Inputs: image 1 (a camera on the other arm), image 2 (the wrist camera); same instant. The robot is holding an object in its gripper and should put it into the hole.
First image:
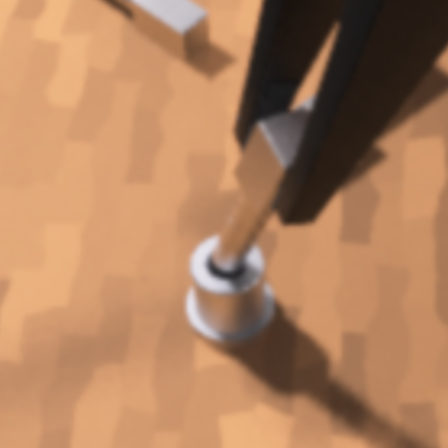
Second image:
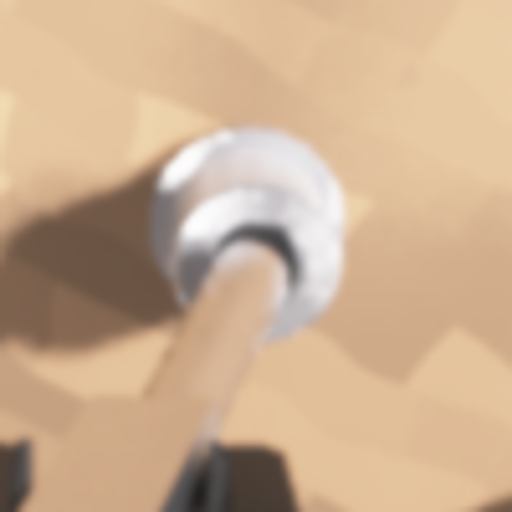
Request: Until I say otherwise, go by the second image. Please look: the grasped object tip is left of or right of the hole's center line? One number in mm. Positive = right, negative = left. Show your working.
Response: Leading end at (251, 274), hole at (256, 266)
Gap along the axis ≈ 3.2 mm
Pushed straight in, it lands at (249, 266)
Its miss has a component of 6.9 px left
Scale that way ≈ 9.98 px/mm
Offset = 6.9 / 9.98 = 0.7 mm
So: -0.7
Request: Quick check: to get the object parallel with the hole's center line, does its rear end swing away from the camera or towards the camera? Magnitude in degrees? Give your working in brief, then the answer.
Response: Leading end at (251, 274)
30 mm back along its center line: (173, 428)
If it were straight, that would be at (272, 371)
The difference has a component of 41.0 px away from the camera
At about 11.0 px/mm, that's 41.0 / 11.0 = 3.7 mm
Its rear end leans asin(3.7 / 30) = 7° that way, so its leading end points towards the camera
So: towards, 7°
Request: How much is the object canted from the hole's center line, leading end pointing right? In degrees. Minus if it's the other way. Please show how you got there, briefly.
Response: Leading end at (251, 274)
30 mm back along its center line: (173, 428)
If it were straight, that would be at (272, 371)
The difference has a component of 110.7 px left
At about 11.78 px/mm, that's 110.7 / 11.78 = 9.4 mm
Its rear end leans asin(9.4 / 30) = 18° that way, so its leading end points right
So: 18
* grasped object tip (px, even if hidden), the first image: (227, 257)
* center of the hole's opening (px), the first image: (227, 263)
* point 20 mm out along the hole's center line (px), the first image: (222, 208)
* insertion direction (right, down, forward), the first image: [0.02, 0.55, 0.84]
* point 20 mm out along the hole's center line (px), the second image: (270, 324)
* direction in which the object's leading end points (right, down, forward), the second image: [0.31, -0.29, 0.91]
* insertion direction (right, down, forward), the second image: [0.03, -0.11, 0.99]
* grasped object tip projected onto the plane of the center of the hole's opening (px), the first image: (228, 265)
